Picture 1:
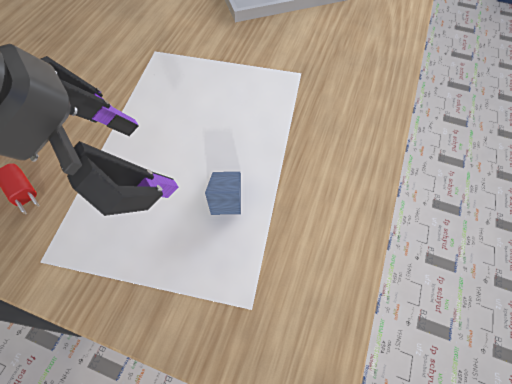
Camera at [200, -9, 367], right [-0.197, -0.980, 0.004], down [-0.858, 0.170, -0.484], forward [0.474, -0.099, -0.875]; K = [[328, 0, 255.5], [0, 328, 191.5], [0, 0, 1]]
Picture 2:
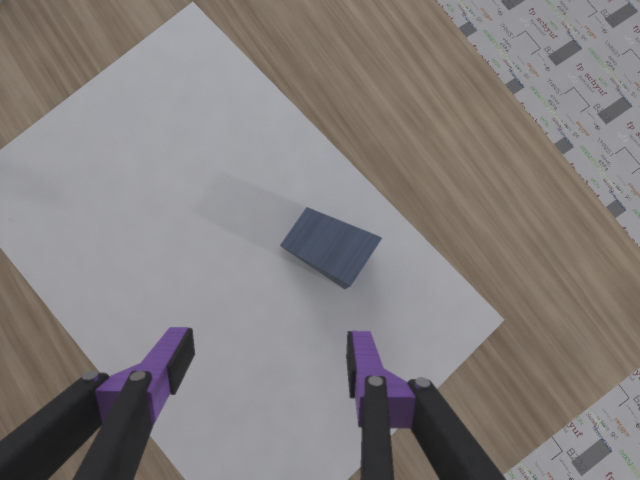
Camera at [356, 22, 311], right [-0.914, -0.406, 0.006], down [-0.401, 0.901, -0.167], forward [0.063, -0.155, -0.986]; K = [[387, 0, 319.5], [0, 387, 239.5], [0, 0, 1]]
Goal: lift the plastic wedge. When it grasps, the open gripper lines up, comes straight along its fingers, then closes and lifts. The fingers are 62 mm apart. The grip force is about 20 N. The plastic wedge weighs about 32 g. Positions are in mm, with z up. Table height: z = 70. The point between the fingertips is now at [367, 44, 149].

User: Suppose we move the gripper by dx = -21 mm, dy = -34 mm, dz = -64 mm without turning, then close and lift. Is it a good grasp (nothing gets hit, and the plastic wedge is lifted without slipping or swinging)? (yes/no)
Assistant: no

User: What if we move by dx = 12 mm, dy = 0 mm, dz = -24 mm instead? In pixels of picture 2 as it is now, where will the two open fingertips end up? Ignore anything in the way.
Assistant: [188, 326] and [320, 328]

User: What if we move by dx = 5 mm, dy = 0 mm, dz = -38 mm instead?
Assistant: [209, 330] and [332, 332]

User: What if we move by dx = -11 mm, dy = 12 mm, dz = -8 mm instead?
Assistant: [209, 376] and [356, 379]

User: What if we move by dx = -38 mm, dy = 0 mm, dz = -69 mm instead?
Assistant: [290, 357] and [398, 359]
